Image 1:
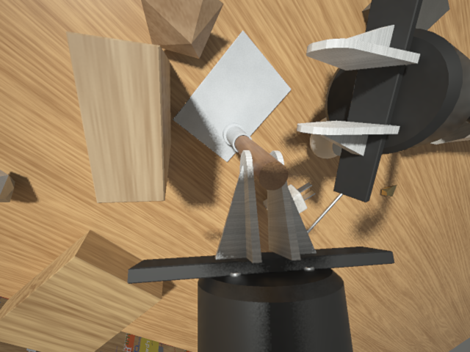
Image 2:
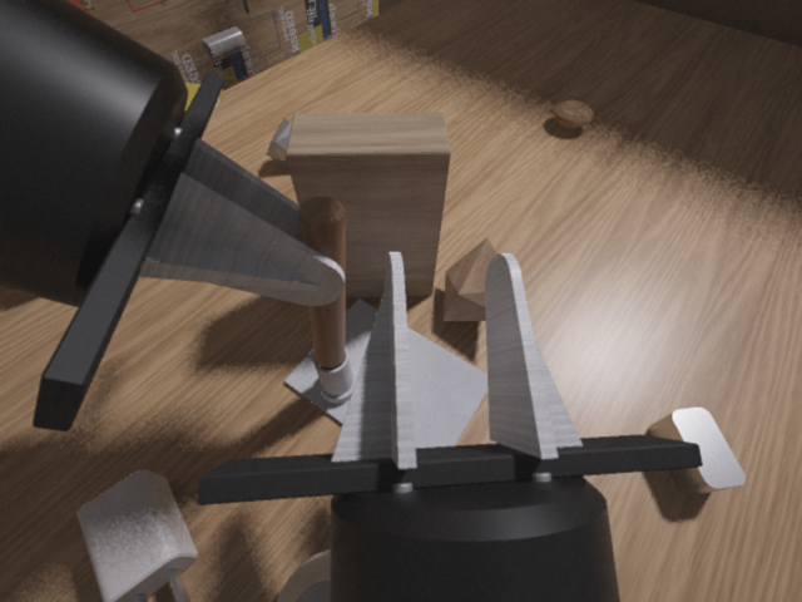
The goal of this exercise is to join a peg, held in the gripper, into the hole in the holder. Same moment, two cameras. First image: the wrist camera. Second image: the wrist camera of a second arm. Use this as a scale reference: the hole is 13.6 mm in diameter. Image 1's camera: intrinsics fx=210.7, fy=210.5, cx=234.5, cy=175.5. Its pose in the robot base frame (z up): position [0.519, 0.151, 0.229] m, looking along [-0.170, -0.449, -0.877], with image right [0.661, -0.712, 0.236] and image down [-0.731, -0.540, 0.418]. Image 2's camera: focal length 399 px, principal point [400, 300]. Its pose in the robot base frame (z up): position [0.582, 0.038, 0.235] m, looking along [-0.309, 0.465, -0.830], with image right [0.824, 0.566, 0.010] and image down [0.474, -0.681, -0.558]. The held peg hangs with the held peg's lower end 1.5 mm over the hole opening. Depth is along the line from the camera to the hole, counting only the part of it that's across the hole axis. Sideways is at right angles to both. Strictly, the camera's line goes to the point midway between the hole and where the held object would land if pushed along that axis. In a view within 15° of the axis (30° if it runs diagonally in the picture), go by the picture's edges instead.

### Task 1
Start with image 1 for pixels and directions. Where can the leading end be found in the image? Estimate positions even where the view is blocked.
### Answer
[243, 144]

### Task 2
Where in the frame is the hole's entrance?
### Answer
[242, 143]

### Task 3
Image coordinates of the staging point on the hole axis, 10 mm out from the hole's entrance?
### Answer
[246, 147]

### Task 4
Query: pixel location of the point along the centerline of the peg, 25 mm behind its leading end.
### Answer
[249, 150]

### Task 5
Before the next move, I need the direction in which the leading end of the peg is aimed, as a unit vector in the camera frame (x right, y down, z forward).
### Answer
[-0.13, -0.32, 0.94]

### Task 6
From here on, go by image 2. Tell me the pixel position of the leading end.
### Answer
[329, 354]

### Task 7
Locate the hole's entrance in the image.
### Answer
[330, 356]

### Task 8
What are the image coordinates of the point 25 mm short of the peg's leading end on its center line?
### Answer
[328, 320]

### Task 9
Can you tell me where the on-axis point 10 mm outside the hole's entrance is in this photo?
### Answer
[327, 345]

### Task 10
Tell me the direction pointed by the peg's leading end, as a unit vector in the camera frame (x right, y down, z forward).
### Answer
[-0.10, 0.65, 0.75]

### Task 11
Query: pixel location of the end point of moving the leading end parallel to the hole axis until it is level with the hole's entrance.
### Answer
[330, 356]

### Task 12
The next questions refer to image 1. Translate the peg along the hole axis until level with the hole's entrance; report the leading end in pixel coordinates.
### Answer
[242, 143]

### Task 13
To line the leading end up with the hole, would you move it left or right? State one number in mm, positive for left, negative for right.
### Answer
0.0

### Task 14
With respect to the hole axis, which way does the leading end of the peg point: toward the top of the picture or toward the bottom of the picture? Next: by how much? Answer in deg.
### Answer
6° down

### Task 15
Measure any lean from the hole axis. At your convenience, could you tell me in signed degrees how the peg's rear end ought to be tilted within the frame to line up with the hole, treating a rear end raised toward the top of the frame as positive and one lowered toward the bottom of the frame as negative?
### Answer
-6°

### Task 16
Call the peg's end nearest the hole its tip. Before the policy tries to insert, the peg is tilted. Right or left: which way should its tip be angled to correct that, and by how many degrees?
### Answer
Left, 6 degrees
